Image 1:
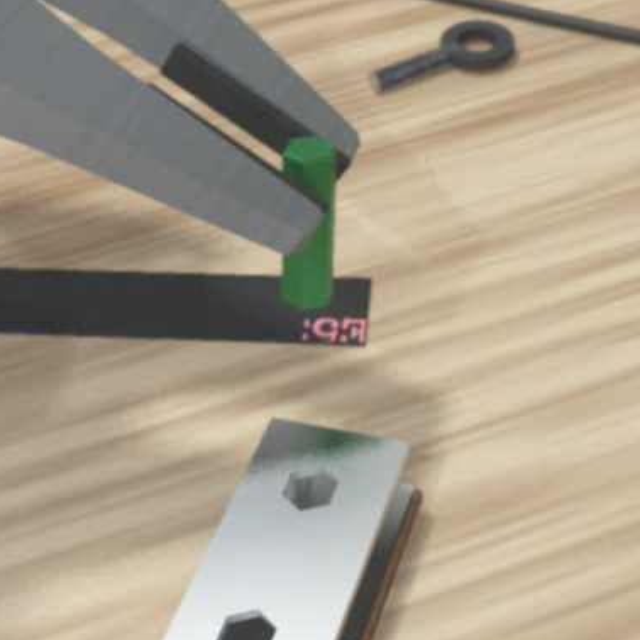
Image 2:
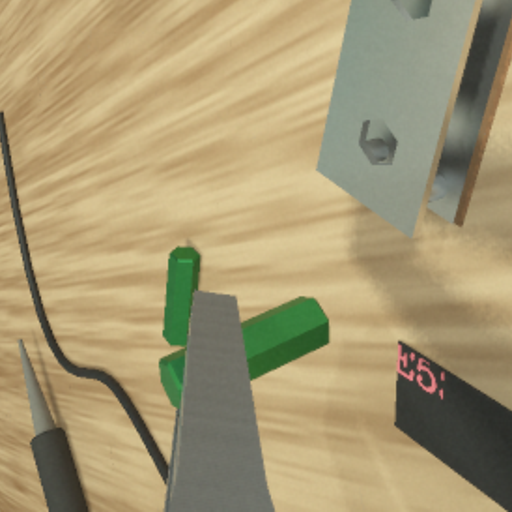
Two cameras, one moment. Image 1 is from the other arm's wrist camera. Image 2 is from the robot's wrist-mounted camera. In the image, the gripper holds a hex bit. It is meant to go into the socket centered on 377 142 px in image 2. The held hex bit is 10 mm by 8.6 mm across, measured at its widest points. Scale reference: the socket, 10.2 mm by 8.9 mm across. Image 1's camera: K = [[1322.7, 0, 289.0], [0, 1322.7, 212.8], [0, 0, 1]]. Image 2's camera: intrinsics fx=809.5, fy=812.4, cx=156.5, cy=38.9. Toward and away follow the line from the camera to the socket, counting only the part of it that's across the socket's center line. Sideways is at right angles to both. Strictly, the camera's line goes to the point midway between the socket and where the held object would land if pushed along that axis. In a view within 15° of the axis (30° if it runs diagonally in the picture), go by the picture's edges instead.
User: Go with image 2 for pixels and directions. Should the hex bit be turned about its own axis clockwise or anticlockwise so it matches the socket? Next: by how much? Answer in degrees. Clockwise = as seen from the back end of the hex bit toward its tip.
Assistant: Clockwise, 8°
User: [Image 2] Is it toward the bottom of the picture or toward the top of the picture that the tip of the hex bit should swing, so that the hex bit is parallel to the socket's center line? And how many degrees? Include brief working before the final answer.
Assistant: Tip at (317, 318)
30 mm back along its center line: (176, 382)
If it were straight, that would be at (186, 371)
The difference has a component of 10.6 px toward the bottom of the picture
At about 6.29 px/mm, that's 10.6 / 6.29 = 1.7 mm
Its back end leans asin(1.7 / 30) = 3° that way, so its tip points toward the top of the picture
Answer: Down, 3°
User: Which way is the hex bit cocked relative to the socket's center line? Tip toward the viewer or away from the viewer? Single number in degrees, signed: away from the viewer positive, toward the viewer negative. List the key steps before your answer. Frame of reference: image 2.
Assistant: If it were straight, the hex bit would be seen about 52° from end-on
It's seen about 63° from end-on
Its back end leans 63 - 52 = 11° away from the viewer, so its tip points toward the viewer
Answer: -11
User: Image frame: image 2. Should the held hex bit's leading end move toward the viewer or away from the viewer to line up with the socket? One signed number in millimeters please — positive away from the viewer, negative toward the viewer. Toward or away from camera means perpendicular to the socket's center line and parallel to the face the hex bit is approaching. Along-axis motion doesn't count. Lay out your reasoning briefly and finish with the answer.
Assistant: Image 2: tip at (317, 318), socket at (377, 142)
Image 1: tip at (307, 297), socket at (310, 488)
Let g be the gap along the axis, d the offset away from image 2's camera, and s the offset downward in image 2
s ≈ 26.9 mm
In image 2 it looks 20.1 mm out along the axis: 0.7 g + 0.71 d - 0.08 s = 20.1
In image 1 it looks 6.3 mm across the axis (right is positive): 0.96 d - 0.29 s = 6.3
Solving: g = 16.9 mm, d = 14.7 mm
Answer: -14.7
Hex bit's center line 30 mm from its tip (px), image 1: (309, 154)
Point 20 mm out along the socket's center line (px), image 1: (294, 410)
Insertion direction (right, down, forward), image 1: [0.14, 0.77, 0.62]
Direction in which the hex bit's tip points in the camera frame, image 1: [-0.01, 0.85, 0.52]
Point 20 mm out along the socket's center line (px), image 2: (300, 162)
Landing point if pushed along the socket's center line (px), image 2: (379, 292)
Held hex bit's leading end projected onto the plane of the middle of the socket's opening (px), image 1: (318, 361)
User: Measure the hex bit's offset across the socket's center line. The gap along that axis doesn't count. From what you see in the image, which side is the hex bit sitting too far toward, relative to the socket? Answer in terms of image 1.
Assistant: The right
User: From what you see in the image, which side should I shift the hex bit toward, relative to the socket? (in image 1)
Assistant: The left
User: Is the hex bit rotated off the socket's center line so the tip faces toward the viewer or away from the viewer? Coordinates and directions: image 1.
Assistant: Toward
